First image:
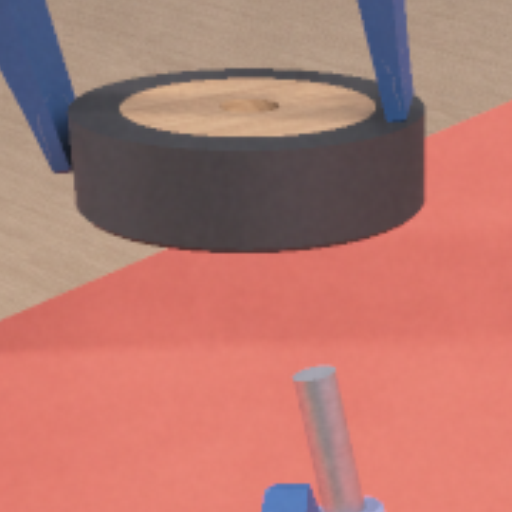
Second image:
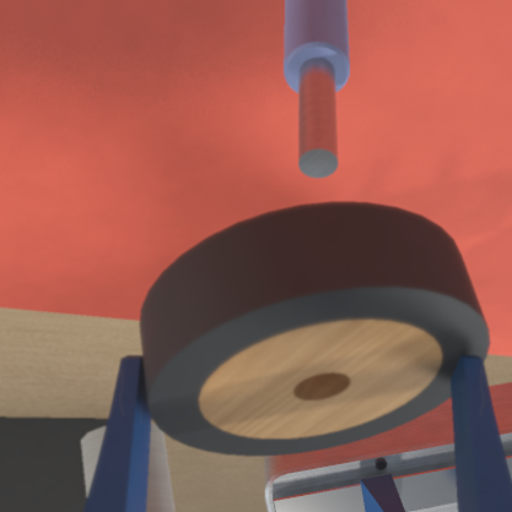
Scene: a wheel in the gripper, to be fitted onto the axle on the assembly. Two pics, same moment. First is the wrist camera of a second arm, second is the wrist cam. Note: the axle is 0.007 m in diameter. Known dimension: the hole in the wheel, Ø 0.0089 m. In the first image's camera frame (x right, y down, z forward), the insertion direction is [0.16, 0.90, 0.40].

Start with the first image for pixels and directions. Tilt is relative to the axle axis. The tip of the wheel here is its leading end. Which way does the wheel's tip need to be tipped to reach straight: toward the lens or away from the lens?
Toward the lens, by 5.0°.
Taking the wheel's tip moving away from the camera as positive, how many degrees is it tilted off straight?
5.0°
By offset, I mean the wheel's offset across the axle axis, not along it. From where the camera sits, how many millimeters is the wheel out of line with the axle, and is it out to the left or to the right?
3 mm, to the left
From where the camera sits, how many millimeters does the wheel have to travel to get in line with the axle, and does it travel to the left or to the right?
3 mm, to the right
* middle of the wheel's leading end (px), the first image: (253, 201)
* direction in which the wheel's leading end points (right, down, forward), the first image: [-0.03, 0.89, 0.45]
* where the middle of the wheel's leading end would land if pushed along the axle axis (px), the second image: (303, 175)
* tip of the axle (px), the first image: (314, 373)
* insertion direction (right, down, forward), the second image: [0.00, -0.87, 0.50]
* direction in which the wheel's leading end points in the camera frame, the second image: [-0.19, -0.87, 0.46]
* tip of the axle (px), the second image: (318, 163)
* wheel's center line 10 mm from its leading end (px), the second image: (316, 361)
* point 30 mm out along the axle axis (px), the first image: (272, 188)
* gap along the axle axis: 29 mm
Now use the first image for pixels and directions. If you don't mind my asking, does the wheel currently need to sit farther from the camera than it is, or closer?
farther
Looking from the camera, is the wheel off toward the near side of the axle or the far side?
Near side
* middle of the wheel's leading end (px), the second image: (303, 308)
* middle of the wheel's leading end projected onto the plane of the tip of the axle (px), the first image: (294, 381)
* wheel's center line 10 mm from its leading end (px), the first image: (250, 135)
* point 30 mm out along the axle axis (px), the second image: (320, 303)
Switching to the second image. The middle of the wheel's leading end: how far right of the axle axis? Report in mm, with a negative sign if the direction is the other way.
-3
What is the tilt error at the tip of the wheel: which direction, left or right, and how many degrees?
Left, 11.0°
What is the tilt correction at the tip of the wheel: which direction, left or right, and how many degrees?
Right, 11.0°
